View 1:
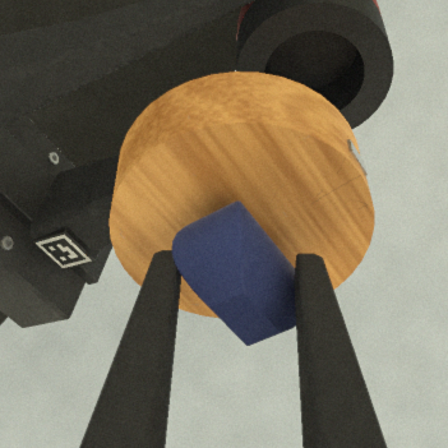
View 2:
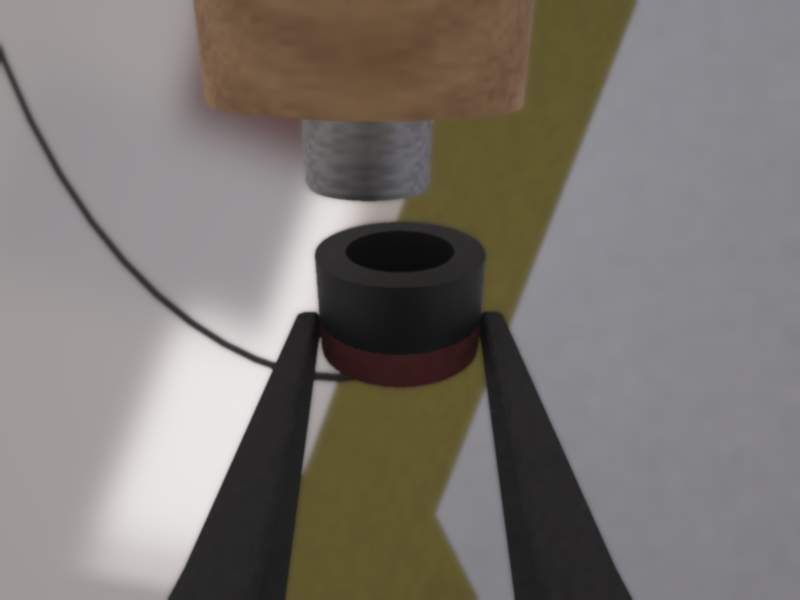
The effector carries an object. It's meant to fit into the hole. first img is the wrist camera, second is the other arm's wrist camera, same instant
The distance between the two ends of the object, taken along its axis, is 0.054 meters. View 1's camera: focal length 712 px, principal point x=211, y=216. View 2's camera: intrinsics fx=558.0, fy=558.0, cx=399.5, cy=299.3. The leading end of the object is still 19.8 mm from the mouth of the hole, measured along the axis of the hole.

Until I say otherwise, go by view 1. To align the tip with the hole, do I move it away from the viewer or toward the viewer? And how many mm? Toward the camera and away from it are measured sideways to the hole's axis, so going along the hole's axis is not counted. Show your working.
View 1: tip at x=237, y=139, hole at x=313, y=76
View 2: tip at x=367, y=186, hole at x=399, y=249
Let g be the gap along the axis, d the offset away from view 1's camera, and s the offset to the right in view 1
s ≈ -18.7 mm
In view 1 it looks 11.3 mm out along the axis: 0.52 g + 0.85 d + 0.09 s = 11.3
In view 2 it looks 11.4 mm out along the axis: 0.92 g - 0.18 d + 0.34 s = 11.4
Solving: g = 19.9 mm, d = 3.1 mm
Final answer: toward, 3.1 mm
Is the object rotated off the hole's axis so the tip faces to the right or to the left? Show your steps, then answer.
Tip at x=237, y=139
50 mm back along its center line: x=244, y=303
If it were straight, that would be at x=232, y=304
The difference has a component of 12.1 px to the right
At about 5.65 px/mm, that's 12.1 / 5.65 = 2.1 mm
Its back end leans asin(2.1 / 50) = 2° that way, so its tip points to the left
Final answer: left
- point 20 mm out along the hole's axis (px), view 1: x=319, y=123
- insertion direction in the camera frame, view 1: [0.04, -0.67, 0.74]
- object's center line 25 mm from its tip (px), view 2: x=366, y=31
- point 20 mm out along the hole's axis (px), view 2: x=399, y=160
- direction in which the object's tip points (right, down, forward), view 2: [-0.02, 0.90, 0.43]
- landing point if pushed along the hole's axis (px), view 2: x=370, y=285
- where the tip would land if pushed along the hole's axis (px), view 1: x=238, y=92
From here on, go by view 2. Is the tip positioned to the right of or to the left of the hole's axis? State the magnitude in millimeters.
left, 6.2 mm
